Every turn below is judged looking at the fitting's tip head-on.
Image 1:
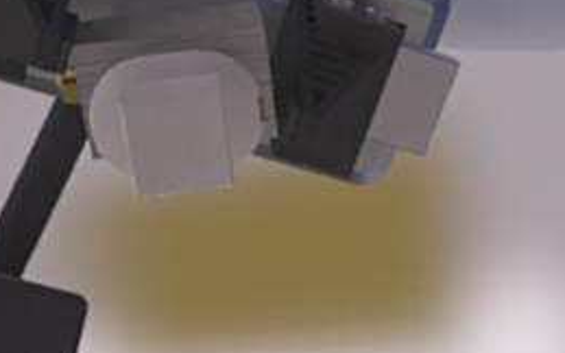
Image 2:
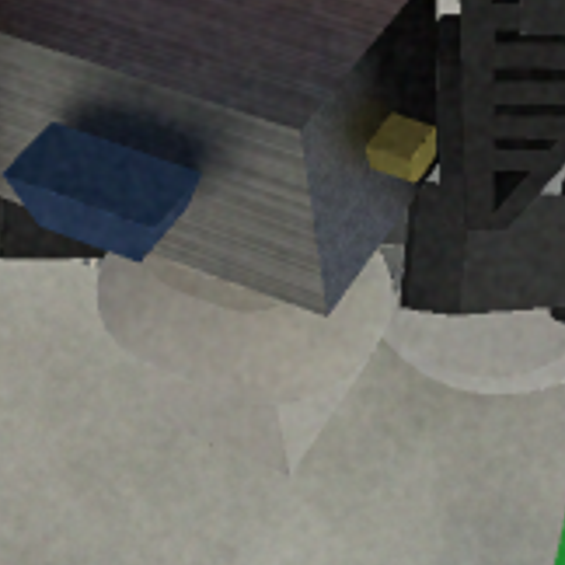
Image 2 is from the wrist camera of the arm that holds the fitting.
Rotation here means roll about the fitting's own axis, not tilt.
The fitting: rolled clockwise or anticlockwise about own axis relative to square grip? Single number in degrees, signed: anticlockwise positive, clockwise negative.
25
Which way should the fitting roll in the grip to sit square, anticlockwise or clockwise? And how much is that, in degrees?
Clockwise, 25 degrees
